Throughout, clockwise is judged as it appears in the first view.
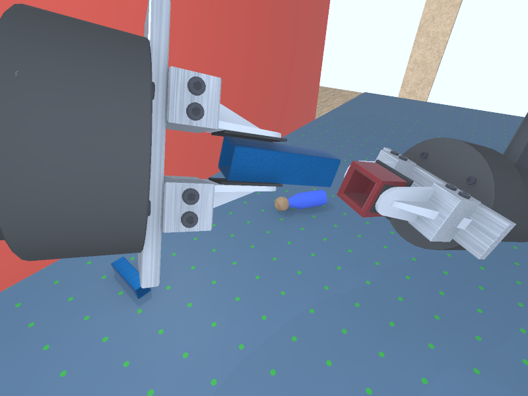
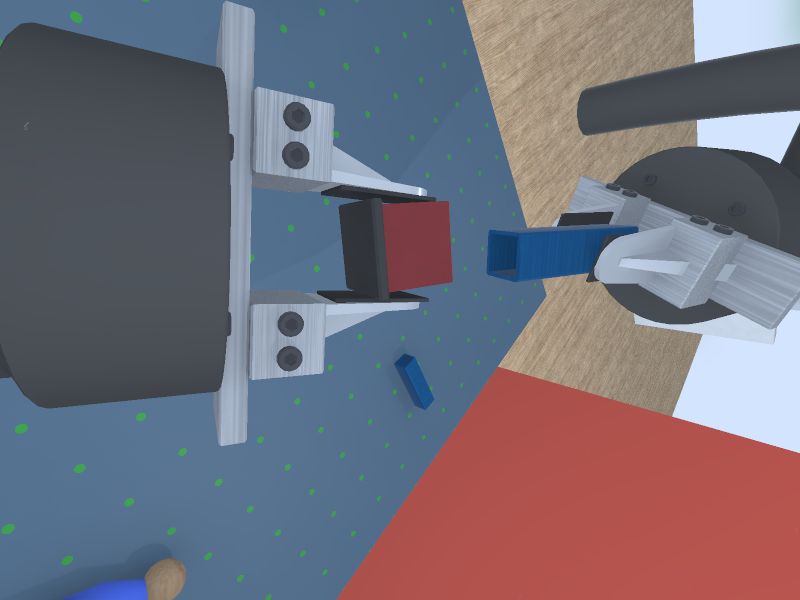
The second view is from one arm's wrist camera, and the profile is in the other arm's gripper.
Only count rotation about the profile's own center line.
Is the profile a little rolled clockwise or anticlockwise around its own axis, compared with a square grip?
Clockwise
